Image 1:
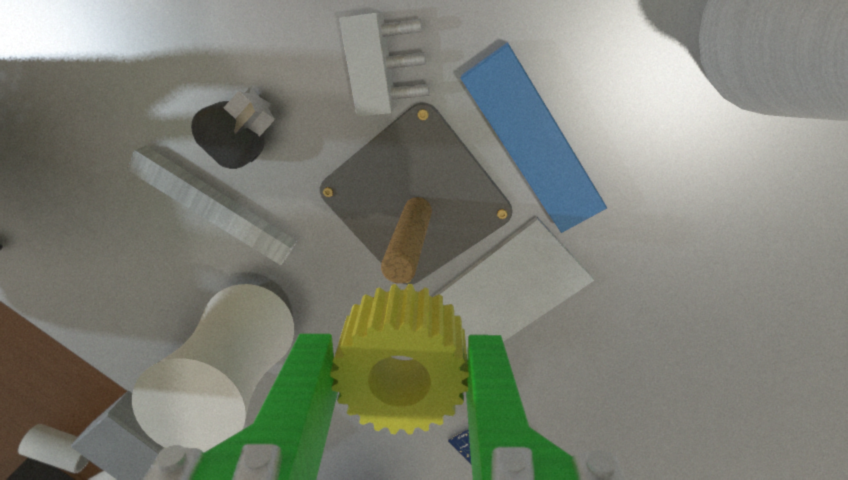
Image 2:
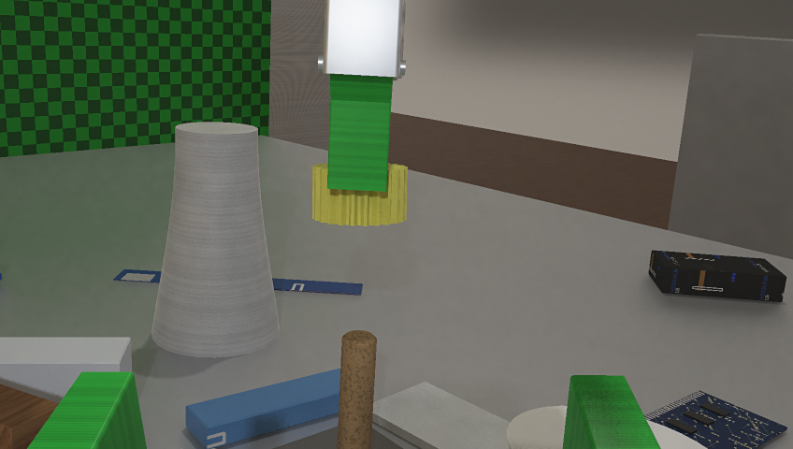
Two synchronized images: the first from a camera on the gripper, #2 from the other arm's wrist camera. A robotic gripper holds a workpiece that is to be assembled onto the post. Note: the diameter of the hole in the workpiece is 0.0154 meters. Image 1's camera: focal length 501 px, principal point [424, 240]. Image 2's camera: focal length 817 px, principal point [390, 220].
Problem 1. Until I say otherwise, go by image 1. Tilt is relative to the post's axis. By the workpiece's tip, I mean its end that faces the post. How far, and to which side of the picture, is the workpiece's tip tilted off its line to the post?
4.5° to the left
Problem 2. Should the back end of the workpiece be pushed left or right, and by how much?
Left, 4.5°
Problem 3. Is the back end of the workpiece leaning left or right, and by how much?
Right, 4.5°
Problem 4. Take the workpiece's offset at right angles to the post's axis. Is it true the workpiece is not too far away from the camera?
Yes
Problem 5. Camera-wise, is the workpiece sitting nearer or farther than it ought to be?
nearer
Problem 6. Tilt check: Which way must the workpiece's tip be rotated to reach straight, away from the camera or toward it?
The tip must be rotated 3.4° toward the camera.
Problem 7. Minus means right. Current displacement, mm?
-8 mm
